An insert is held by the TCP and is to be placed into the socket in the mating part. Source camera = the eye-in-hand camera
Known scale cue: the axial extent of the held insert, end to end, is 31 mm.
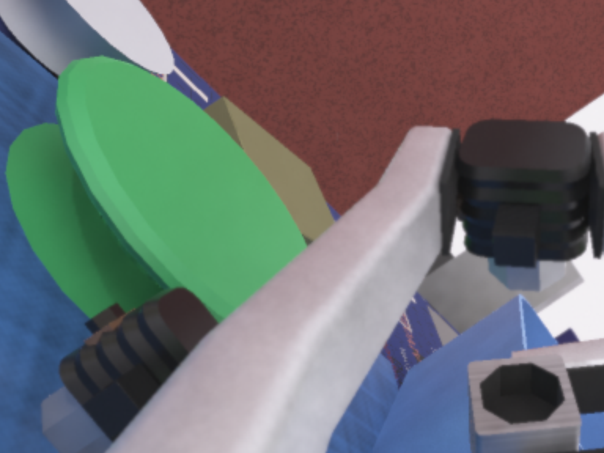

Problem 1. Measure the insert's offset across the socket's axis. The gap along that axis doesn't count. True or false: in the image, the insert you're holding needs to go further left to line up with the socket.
True

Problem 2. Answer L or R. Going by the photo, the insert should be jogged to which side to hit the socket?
L

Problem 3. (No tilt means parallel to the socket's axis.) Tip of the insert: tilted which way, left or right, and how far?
3° to the right

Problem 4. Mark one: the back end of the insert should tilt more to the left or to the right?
right

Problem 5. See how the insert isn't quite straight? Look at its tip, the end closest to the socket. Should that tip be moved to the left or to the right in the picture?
Left

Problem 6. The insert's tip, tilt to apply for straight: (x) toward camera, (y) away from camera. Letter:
x

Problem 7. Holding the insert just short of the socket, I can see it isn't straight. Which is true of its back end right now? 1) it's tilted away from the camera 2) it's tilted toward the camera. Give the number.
2

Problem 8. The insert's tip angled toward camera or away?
away

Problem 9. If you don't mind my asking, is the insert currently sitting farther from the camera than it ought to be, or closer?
farther
